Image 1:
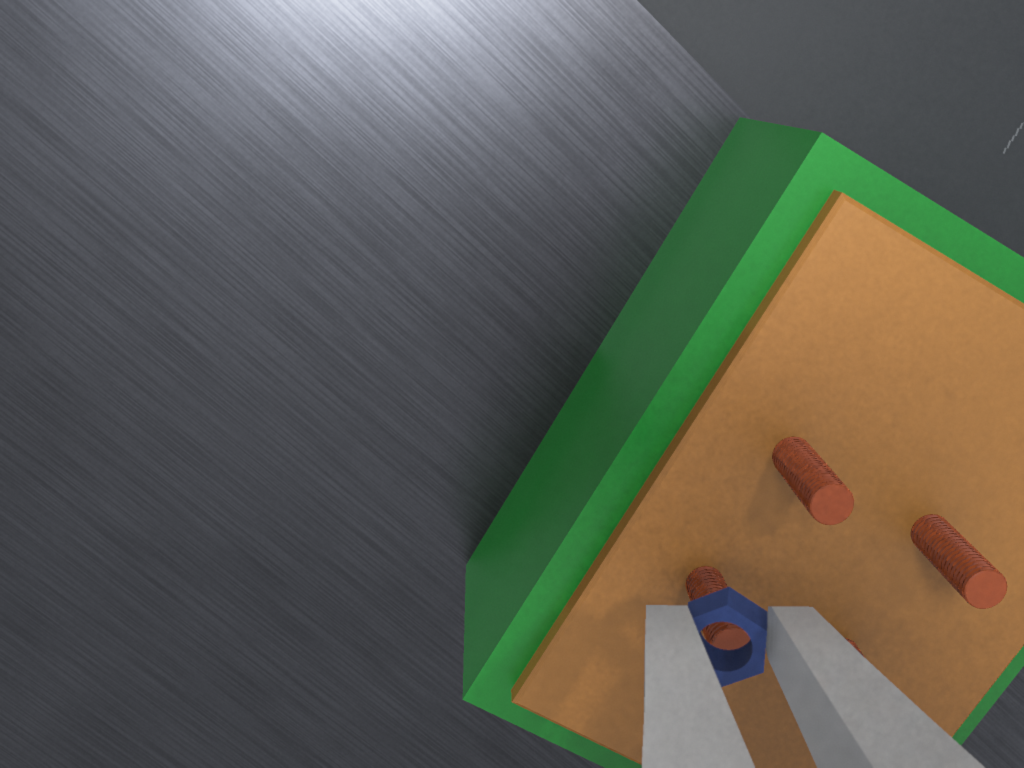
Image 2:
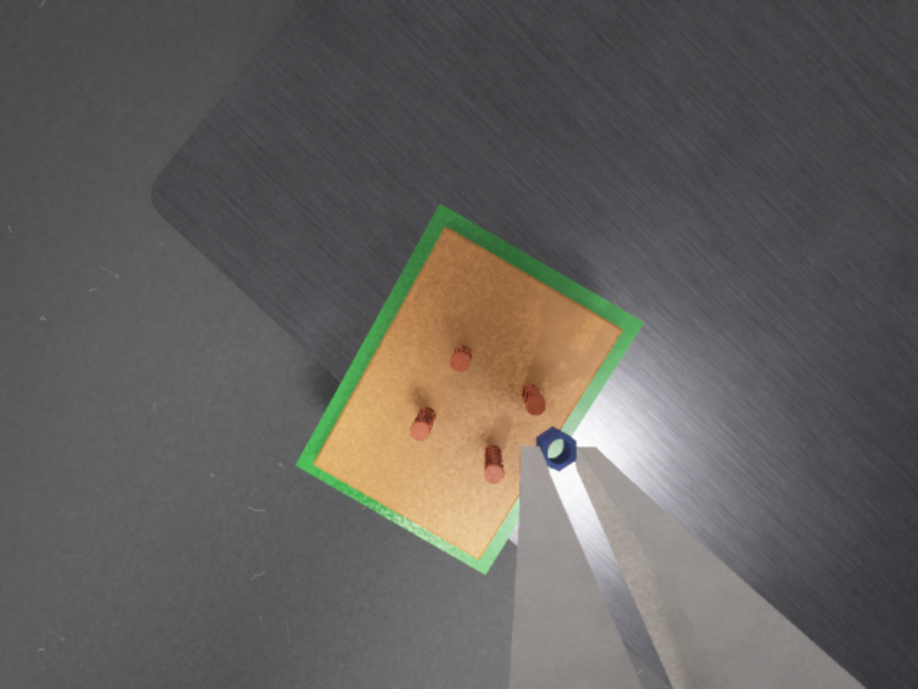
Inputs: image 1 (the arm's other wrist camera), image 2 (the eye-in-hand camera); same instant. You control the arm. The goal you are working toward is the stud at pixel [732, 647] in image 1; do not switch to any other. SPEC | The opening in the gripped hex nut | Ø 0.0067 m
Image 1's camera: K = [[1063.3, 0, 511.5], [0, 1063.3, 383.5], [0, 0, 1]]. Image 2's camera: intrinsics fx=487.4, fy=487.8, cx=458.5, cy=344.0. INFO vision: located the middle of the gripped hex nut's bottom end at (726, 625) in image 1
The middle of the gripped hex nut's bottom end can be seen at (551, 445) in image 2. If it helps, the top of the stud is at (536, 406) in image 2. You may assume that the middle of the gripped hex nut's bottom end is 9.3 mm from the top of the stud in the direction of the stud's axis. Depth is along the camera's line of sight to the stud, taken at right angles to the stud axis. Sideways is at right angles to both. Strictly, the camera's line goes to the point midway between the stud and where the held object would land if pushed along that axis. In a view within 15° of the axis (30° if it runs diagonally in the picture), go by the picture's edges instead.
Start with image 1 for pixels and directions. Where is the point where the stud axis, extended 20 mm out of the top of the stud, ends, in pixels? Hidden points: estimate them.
(772, 737)

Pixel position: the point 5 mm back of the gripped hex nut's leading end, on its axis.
(724, 646)

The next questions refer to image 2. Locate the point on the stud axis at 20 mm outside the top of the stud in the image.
(544, 425)

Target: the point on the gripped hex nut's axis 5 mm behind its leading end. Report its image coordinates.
(559, 451)

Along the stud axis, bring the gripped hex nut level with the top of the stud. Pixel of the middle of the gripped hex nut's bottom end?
(547, 435)

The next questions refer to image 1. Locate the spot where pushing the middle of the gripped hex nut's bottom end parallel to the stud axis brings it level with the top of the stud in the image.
(710, 590)

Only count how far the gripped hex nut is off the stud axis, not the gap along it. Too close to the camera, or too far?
Too close.

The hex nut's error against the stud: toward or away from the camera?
Toward

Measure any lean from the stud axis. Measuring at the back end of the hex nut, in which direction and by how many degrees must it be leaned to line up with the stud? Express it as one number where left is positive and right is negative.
-14.3°
